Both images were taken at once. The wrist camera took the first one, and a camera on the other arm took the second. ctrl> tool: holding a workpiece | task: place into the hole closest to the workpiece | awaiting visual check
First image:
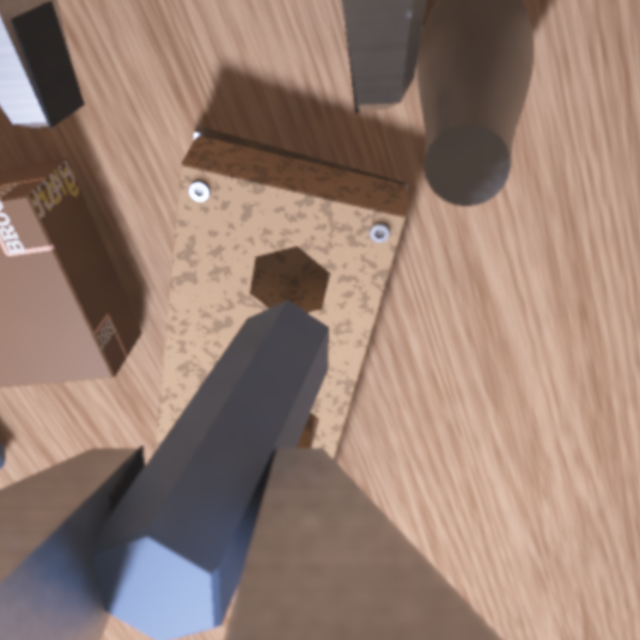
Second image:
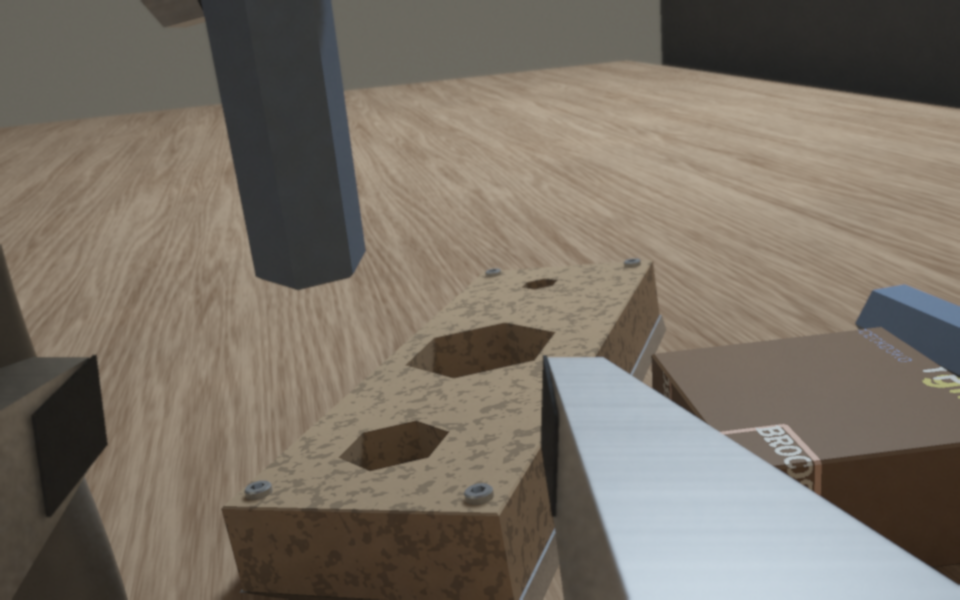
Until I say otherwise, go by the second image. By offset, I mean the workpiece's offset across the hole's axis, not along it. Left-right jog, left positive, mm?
-8 mm

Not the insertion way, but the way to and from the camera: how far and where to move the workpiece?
9 mm farther from the camera

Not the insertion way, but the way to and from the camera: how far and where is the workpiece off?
9 mm too close to the camera

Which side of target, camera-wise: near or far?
Near.

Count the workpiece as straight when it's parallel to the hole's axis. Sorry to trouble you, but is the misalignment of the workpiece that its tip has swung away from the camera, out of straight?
Yes

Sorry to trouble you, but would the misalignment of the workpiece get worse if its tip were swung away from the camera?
Yes

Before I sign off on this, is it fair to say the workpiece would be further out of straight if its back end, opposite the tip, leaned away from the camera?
No

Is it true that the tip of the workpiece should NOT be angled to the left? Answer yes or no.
yes

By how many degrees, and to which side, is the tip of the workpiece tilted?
3.0° to the left

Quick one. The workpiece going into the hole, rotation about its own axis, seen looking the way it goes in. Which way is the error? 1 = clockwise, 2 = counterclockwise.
2
